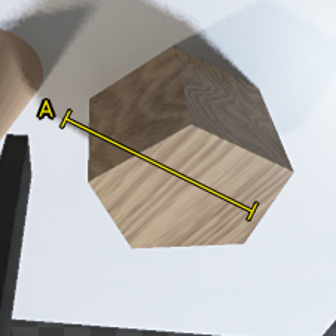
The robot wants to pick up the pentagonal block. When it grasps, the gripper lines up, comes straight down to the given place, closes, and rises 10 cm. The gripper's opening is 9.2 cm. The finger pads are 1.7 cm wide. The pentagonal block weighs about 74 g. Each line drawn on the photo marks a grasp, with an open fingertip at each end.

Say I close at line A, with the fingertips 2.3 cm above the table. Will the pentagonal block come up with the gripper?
Yes
